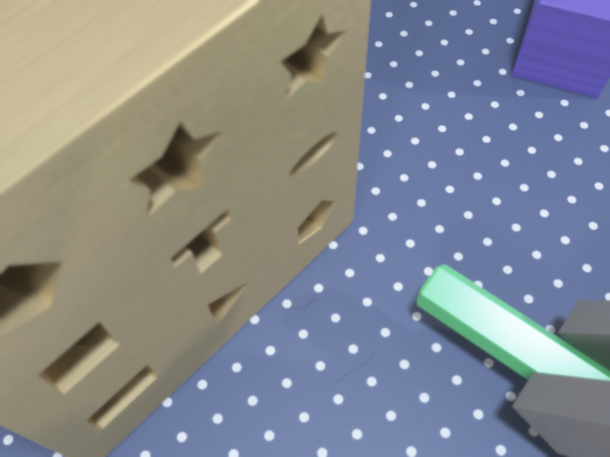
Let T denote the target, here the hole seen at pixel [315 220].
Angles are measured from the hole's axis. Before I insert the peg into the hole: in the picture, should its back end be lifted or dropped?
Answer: Dropped

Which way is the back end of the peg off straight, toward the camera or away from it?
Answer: Away from the camera, by 3°.

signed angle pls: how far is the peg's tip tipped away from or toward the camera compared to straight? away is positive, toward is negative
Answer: -3°

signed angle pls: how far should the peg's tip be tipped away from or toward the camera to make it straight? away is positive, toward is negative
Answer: +3°

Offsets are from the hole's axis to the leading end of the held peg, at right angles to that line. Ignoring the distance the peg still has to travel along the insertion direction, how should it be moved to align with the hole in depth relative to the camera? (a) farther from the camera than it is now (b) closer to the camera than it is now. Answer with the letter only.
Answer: b

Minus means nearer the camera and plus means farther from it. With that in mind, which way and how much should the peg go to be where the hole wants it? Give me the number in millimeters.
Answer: -12 mm

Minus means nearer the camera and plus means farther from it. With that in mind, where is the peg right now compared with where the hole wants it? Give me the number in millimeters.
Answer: +12 mm

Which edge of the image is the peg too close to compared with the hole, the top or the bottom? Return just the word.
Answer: top
